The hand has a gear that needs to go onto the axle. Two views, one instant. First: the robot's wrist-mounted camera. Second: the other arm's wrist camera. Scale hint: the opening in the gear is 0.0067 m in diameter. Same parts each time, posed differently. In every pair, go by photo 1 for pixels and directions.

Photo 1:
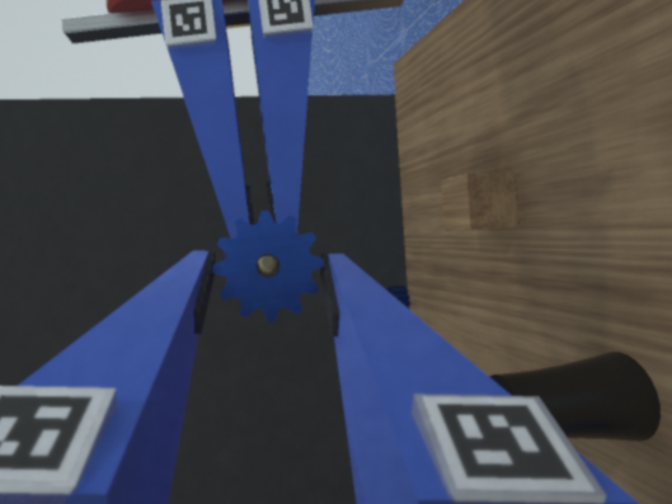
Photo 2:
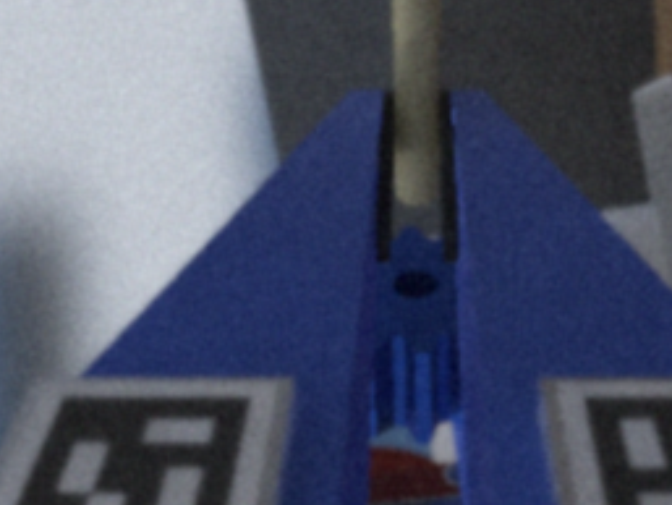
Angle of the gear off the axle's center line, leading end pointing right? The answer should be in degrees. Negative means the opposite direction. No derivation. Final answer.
-1
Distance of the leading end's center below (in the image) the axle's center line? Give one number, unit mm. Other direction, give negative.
2.1
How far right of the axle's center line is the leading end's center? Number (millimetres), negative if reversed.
0.1
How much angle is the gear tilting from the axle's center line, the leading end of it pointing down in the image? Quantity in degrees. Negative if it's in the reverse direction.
1
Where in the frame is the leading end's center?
(267, 267)

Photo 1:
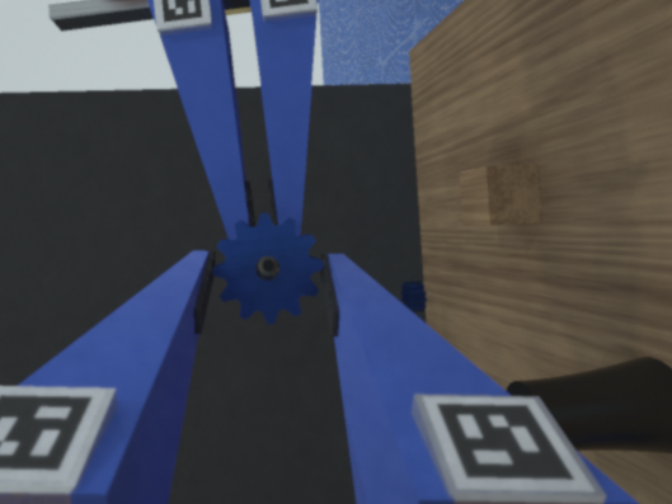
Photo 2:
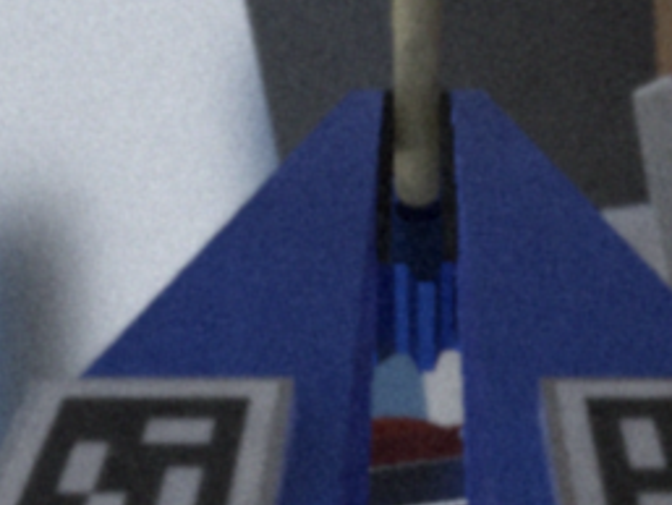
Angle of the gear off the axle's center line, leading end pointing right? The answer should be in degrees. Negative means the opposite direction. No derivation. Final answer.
-1
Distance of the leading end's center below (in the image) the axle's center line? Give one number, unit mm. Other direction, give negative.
-0.3
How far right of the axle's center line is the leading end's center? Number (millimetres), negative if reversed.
0.1
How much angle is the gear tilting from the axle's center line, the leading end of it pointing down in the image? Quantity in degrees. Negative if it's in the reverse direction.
-4
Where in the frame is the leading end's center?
(268, 264)

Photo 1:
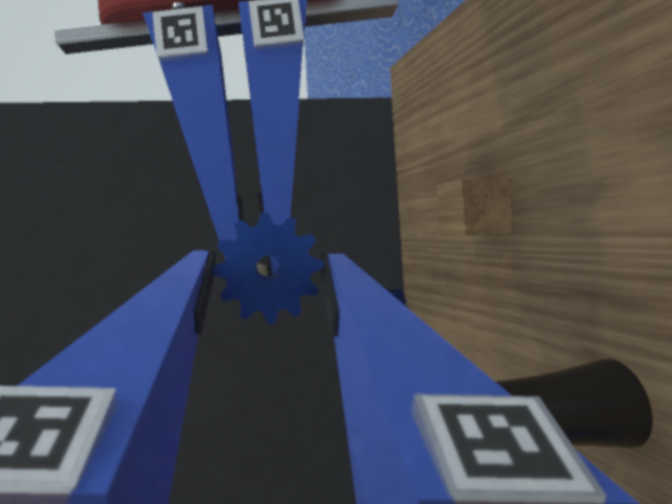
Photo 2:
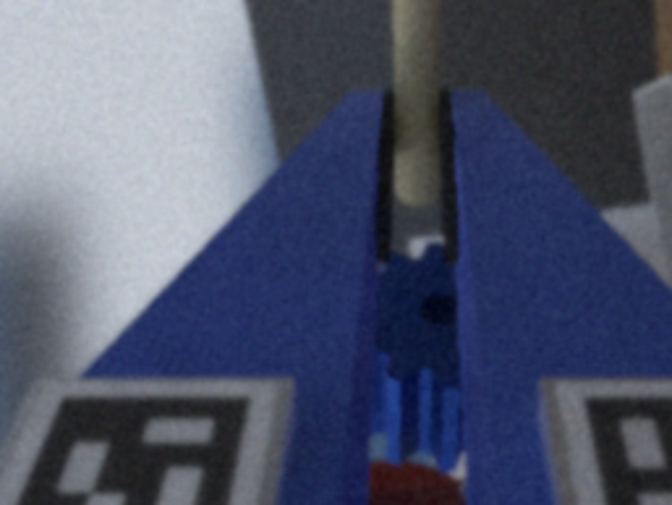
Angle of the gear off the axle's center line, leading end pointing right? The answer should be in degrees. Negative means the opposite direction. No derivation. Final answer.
0
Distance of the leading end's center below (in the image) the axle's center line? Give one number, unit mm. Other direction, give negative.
-2.2
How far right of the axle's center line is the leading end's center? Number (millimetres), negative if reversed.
3.3
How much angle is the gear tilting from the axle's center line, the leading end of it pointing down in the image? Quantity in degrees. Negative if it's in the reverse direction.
-4
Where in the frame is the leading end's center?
(268, 265)

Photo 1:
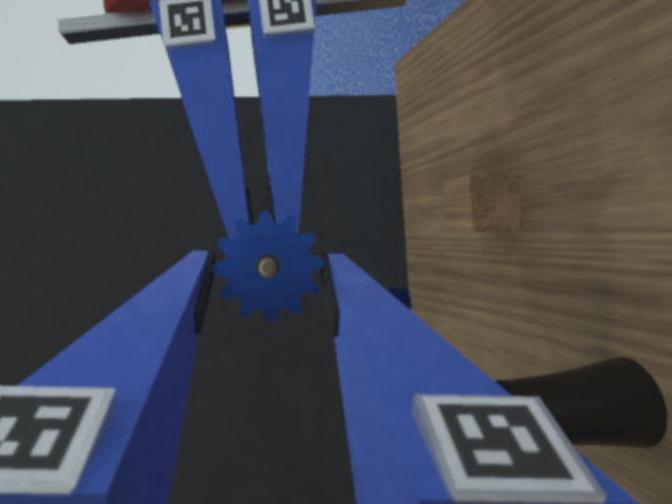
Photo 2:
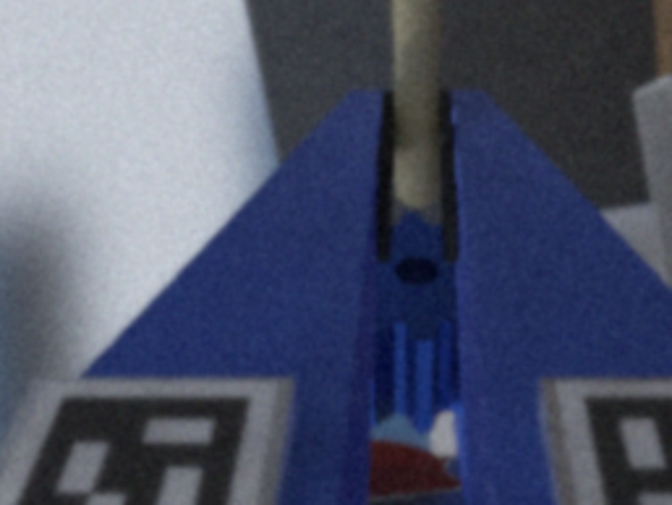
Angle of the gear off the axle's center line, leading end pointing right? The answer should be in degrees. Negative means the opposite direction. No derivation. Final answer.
0
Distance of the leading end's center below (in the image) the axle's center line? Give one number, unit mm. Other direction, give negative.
0.0
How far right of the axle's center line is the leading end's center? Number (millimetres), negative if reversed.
0.0
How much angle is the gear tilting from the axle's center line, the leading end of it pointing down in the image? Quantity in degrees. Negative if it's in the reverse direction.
0
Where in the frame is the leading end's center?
(268, 266)

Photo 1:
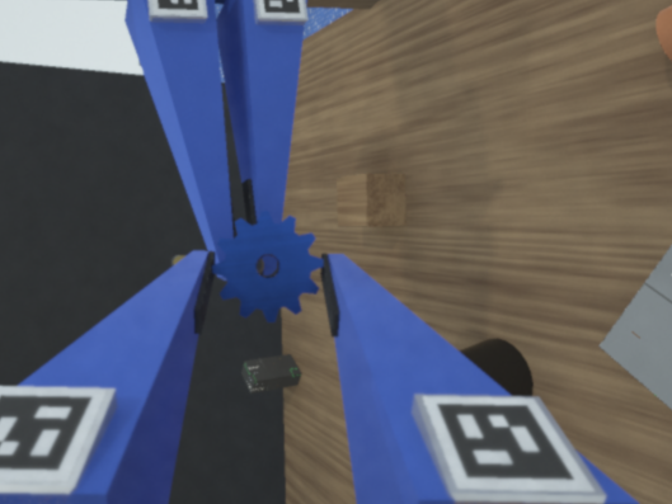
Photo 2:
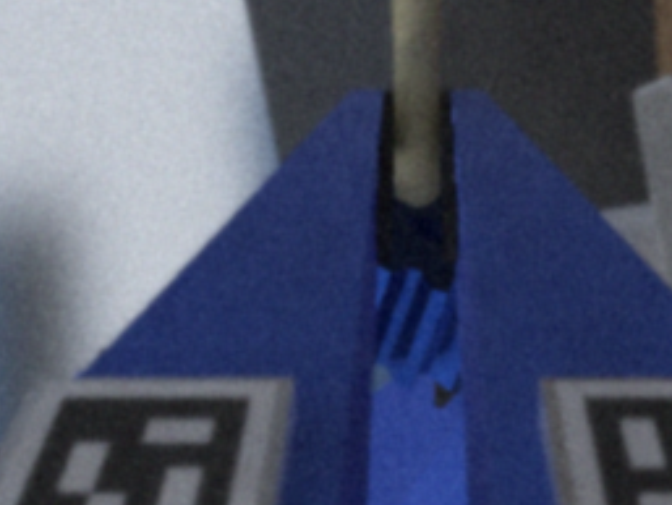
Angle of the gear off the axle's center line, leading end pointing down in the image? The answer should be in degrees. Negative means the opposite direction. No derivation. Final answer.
1
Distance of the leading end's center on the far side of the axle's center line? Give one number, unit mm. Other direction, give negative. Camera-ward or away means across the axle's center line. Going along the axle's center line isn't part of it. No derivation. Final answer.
2.0
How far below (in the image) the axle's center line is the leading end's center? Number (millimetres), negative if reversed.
0.3
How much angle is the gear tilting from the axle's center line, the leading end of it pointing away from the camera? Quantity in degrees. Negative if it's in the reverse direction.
18
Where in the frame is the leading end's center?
(268, 266)

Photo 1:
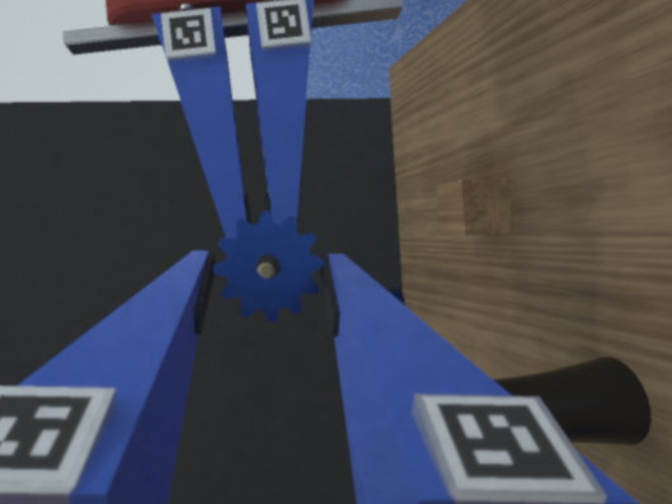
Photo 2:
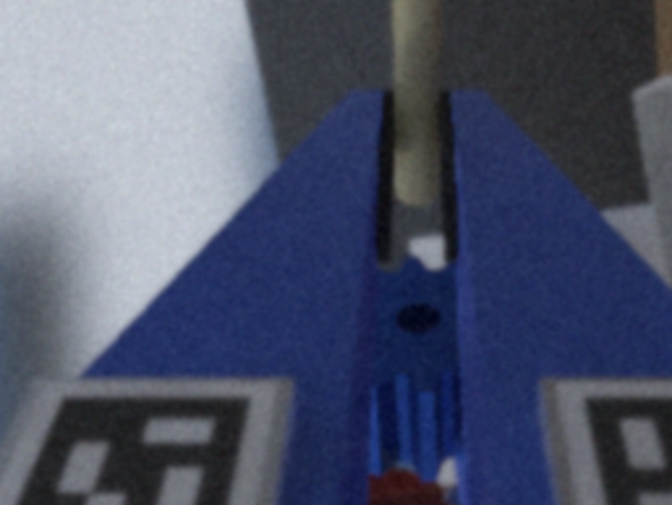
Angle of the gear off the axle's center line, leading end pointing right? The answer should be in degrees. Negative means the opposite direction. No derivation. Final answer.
-2
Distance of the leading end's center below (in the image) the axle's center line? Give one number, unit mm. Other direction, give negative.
-1.3
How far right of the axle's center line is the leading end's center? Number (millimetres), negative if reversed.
0.0
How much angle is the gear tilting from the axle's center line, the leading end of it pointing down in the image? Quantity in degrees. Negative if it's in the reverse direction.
0
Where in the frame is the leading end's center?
(266, 266)
